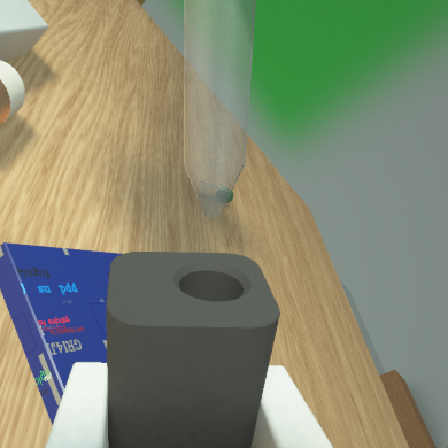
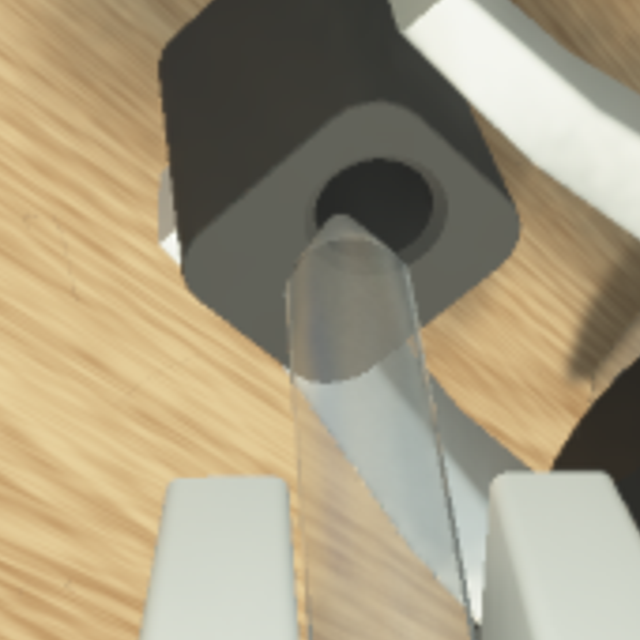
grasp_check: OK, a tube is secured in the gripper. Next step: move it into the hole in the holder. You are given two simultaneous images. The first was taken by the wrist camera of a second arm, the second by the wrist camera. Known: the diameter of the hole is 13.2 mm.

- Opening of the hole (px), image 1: [211, 280]
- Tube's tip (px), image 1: [212, 215]
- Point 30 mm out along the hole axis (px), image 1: [230, 129]
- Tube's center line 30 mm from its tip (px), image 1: [217, 55]
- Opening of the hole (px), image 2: [376, 216]
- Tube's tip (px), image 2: [340, 226]
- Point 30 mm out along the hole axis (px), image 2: [433, 396]
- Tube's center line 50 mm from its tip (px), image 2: [388, 613]
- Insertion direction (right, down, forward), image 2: [-0.11, -0.52, 0.85]
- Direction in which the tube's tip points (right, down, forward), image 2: [-0.02, -0.52, 0.85]
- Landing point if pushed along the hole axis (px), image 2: [324, 170]
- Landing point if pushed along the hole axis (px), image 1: [207, 260]

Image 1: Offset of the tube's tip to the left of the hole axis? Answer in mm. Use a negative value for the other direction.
1.4

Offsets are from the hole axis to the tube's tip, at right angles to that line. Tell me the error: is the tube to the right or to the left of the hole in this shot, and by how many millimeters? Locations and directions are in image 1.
To the left, 1.4 millimeters

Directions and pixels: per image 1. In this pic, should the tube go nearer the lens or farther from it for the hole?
Nearer

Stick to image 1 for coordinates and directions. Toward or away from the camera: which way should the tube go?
Toward the camera

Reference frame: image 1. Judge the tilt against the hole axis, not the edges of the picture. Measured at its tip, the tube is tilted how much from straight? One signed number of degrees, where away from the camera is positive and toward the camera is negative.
-3°

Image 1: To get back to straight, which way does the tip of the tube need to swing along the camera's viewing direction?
Away from the camera

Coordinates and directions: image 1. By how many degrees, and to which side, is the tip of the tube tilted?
4° to the right
